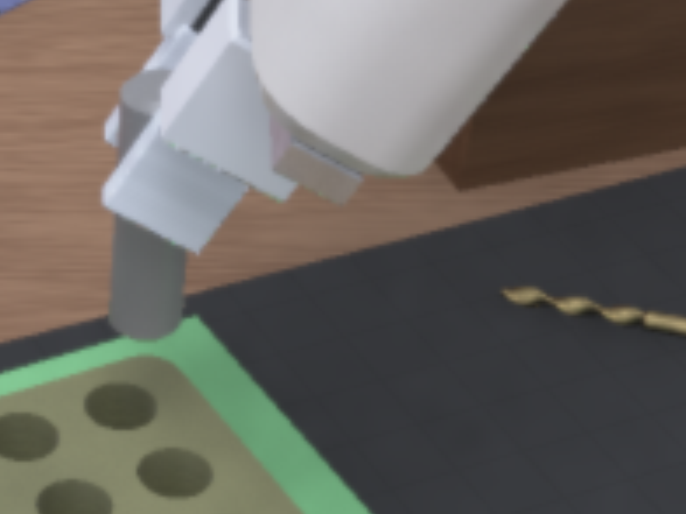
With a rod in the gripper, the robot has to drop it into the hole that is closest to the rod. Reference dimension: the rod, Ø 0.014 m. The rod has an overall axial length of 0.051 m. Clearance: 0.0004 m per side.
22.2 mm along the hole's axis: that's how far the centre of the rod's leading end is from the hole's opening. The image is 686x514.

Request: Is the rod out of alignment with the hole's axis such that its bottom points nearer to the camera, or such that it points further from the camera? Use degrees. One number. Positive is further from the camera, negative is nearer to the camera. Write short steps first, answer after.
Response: Bottom at (144,324)
50 mm back along its center line: (160,92)
If it were straight, that would be at (167,94)
The difference has a component of 1.4 px further from the camera
At about 3.16 px/mm, that's 1.4 / 3.16 = 0.4 mm
Its top leans asin(0.4 / 50) = 0° that way
Answer: 0

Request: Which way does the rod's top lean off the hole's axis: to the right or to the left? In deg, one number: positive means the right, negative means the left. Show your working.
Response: Bottom at (144,324)
50 mm back along its center line: (160,92)
If it were straight, that would be at (167,94)
The difference has a component of 7.1 px to the left
At about 5.71 px/mm, that's 7.1 / 5.71 = 1.2 mm
Its top leans asin(1.2 / 50) = 1° that way, so its bottom points to the right
Answer: -1

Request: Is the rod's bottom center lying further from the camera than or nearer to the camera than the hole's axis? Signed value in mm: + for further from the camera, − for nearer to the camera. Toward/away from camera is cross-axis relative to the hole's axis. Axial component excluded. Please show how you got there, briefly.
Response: Bottom at (144,324), hole at (120,406)
Gap along the axis ≈ 22.2 mm
Pushed straight in, it lands at (135,414)
Its miss has a component of 6.9 px nearer to the camera
Scale that way ≈ 3.23 px/mm
Offset = 6.9 / 3.23 = 2.1 mm
Answer: -2.1
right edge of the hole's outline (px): (157,409)
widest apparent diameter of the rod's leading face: 55 px
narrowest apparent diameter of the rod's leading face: 34 px
